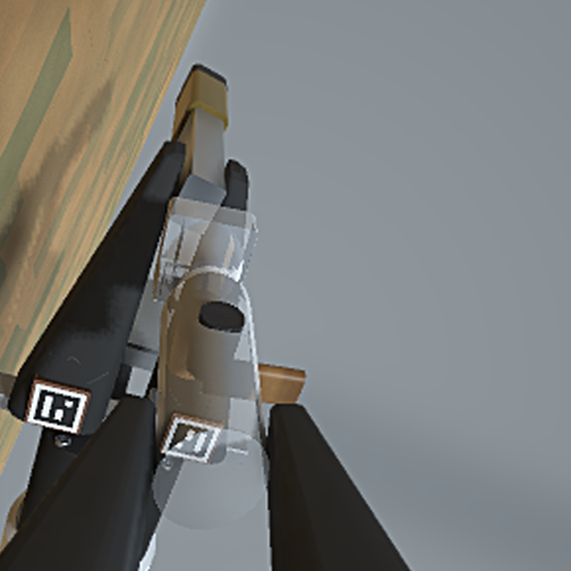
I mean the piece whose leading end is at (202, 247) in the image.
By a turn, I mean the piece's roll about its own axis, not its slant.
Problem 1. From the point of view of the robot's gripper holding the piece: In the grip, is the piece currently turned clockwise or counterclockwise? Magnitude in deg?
Clockwise, 11.6°
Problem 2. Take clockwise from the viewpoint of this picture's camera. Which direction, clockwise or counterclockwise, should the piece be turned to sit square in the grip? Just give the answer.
Counterclockwise
